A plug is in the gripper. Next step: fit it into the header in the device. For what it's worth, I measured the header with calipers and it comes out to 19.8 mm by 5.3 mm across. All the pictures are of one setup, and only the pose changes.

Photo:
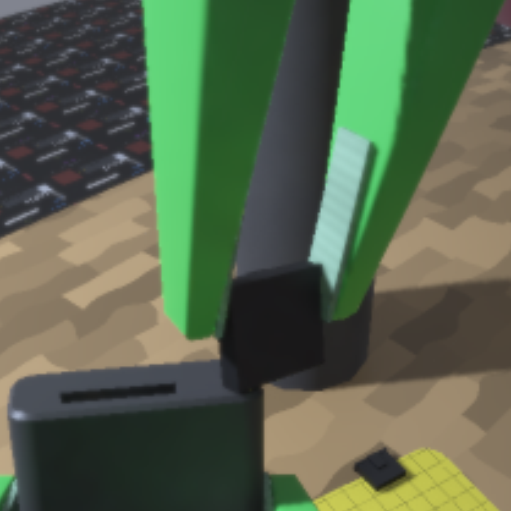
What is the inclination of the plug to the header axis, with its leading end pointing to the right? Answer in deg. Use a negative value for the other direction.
5

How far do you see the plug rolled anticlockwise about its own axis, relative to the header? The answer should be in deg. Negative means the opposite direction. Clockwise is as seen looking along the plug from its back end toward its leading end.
24

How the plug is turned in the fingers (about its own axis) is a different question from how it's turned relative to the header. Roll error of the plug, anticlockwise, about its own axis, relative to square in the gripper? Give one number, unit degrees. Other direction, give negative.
6

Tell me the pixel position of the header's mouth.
(119, 393)

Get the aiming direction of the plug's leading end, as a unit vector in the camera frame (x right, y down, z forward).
[0.10, 0.93, 0.34]

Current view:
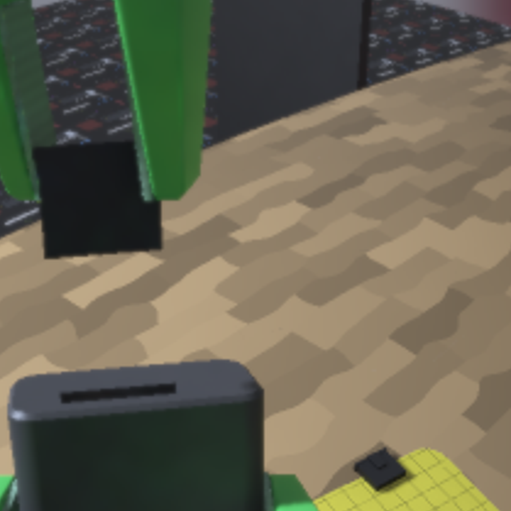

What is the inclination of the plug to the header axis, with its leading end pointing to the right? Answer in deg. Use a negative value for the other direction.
1

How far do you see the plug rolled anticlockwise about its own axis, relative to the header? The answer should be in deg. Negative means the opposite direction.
1

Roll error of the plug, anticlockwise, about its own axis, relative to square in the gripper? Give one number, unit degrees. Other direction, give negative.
32

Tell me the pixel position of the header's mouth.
(119, 393)

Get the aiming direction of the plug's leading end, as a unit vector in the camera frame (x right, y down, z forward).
[0.04, 0.95, 0.31]

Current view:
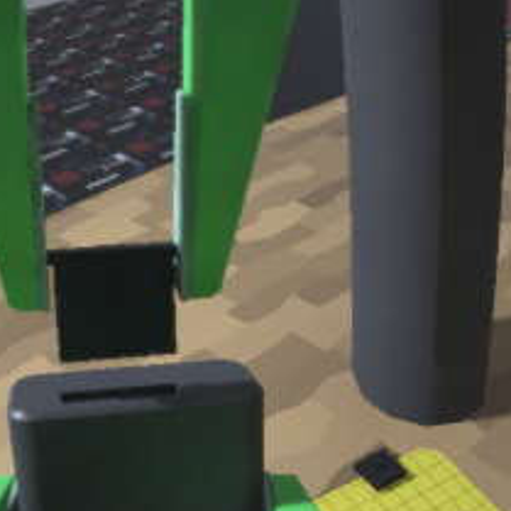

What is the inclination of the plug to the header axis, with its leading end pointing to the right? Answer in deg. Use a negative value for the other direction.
0

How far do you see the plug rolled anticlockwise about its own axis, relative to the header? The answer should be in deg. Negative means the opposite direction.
0

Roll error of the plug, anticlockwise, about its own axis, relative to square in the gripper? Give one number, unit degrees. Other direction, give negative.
0

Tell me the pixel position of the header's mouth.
(119, 393)

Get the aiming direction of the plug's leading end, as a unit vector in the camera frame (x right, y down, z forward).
[0.02, 0.94, 0.33]

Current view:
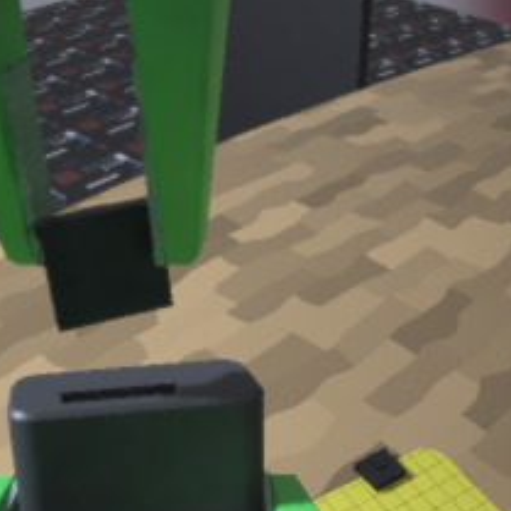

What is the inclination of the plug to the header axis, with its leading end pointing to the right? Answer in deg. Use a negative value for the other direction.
7

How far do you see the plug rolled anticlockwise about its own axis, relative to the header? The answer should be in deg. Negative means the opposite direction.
6

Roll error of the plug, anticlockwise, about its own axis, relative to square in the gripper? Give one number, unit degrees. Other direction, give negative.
29

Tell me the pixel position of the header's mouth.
(119, 393)

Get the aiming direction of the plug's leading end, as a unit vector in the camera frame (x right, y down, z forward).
[0.12, 0.89, 0.45]

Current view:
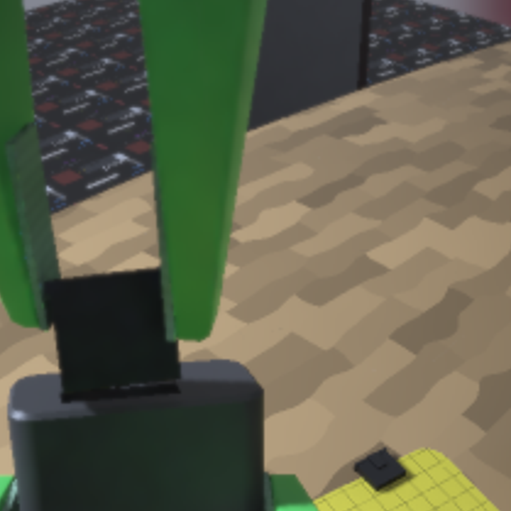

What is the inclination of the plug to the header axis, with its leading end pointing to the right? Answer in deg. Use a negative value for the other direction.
3

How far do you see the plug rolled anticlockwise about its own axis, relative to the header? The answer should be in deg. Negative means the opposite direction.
0

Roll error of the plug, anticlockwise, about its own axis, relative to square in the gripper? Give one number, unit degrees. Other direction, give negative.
22

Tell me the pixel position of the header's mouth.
(119, 393)

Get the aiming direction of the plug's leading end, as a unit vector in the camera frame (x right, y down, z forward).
[0.09, 0.97, 0.22]

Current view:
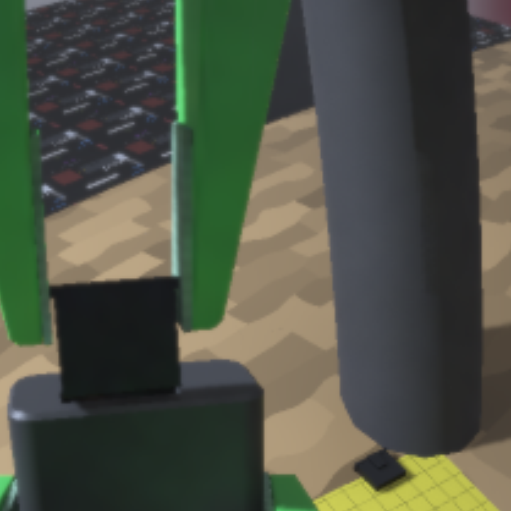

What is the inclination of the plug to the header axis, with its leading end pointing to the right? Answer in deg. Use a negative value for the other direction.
1

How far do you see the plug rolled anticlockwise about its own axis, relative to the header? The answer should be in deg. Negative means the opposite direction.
2

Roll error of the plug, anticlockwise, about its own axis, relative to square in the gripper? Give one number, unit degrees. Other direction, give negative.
0

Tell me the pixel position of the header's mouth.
(119, 393)

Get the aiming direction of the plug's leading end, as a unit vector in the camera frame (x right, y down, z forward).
[0.06, 0.98, 0.17]

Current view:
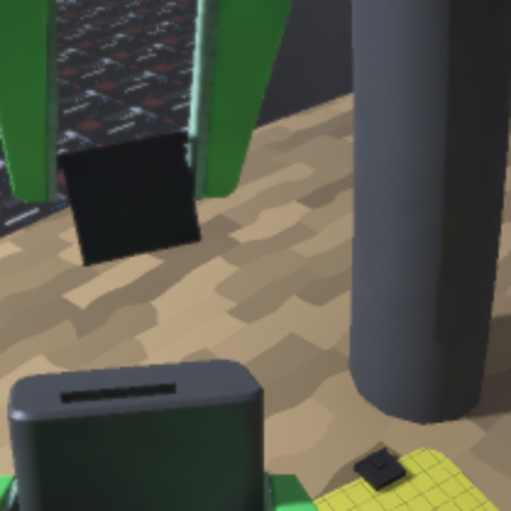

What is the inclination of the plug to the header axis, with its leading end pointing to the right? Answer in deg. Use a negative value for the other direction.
9

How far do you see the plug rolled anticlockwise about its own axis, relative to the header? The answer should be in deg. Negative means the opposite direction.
0

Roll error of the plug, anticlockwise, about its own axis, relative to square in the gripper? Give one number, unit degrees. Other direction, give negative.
0

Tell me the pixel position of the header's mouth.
(119, 393)

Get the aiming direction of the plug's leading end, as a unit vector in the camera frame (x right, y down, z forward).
[0.17, 0.92, 0.36]
